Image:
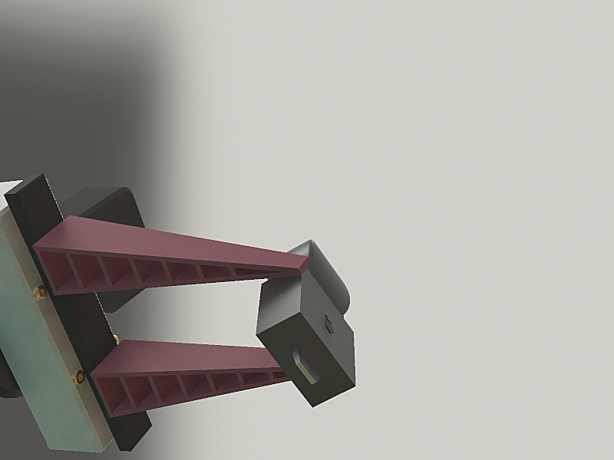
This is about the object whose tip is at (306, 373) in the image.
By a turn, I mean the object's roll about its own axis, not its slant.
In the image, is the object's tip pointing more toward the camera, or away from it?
Toward

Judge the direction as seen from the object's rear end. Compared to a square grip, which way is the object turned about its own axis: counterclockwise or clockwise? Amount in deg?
Clockwise, 16.0°

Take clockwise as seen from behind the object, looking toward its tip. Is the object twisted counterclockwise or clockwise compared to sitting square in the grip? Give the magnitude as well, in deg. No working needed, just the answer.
Clockwise, 16.0°

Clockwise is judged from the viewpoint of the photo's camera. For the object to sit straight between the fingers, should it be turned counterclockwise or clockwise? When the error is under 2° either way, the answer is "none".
Clockwise

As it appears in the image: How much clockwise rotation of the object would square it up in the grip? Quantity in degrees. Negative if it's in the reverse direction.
+16.0
